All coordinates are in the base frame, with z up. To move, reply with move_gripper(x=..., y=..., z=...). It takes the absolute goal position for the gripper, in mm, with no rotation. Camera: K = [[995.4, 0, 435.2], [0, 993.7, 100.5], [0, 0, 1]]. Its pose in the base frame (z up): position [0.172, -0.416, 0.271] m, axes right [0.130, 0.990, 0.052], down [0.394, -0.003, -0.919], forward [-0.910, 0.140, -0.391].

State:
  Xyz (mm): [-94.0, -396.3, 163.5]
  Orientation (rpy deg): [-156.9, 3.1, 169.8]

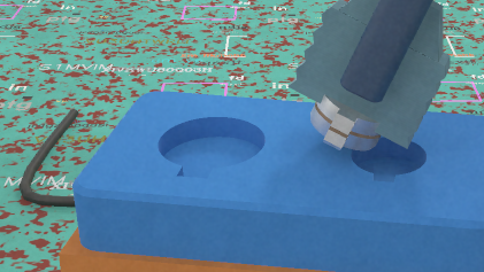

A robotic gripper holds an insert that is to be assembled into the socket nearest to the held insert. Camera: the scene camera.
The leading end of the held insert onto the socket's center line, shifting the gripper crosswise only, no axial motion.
move_gripper(x=-86.5, y=-383.1, z=163.2)
